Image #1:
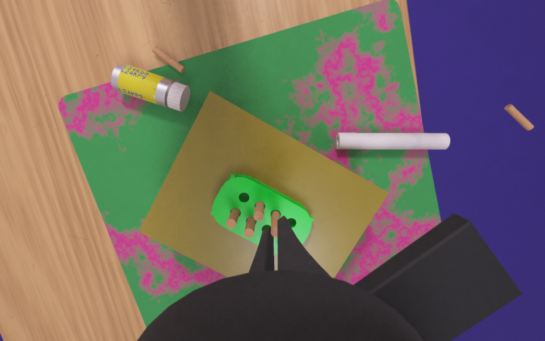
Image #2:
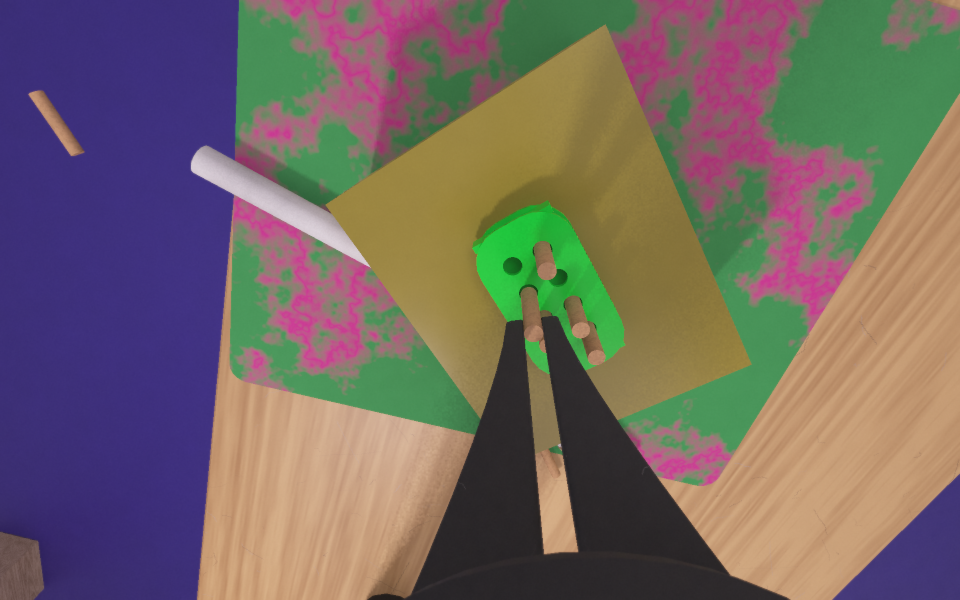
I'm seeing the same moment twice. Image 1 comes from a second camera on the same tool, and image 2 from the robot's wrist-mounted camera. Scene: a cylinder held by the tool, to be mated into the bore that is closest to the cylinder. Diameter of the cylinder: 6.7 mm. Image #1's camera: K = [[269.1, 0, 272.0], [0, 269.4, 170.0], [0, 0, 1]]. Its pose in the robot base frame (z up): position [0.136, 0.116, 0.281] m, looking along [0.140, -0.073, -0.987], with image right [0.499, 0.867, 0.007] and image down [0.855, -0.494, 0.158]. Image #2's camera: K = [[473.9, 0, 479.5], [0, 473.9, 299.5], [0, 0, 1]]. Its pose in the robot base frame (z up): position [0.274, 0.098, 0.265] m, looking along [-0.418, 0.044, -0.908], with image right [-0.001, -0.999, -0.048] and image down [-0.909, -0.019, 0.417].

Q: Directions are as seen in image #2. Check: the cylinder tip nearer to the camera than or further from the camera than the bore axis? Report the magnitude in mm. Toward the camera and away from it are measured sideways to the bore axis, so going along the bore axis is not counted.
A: 0.0 mm
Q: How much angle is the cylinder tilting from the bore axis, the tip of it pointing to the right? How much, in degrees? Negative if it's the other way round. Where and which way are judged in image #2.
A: 0
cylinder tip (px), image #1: [275, 215]
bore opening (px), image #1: [275, 214]
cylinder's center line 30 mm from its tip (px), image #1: [276, 230]
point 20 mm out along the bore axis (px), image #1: [276, 224]
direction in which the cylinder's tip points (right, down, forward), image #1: [0.00, -0.16, 0.99]
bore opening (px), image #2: [528, 293]
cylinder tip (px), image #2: [528, 294]
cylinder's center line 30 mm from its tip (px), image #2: [533, 329]
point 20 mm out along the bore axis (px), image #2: [531, 314]
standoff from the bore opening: 1.5 mm
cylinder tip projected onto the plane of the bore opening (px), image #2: [528, 293]
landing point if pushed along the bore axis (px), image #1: [275, 214]
